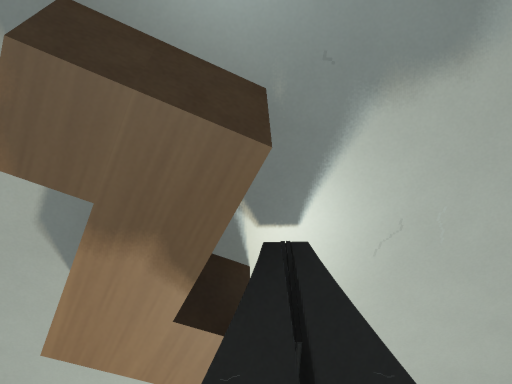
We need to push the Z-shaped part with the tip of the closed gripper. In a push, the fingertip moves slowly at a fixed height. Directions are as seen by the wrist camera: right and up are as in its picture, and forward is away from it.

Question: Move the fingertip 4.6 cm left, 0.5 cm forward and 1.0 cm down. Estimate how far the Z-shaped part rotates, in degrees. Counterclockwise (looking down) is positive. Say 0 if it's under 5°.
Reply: -39

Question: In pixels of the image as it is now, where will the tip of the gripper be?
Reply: (127, 287)

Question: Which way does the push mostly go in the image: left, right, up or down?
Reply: left

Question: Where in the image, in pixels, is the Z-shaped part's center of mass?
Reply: (148, 227)

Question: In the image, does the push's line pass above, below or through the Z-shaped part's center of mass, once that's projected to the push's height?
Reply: Below it
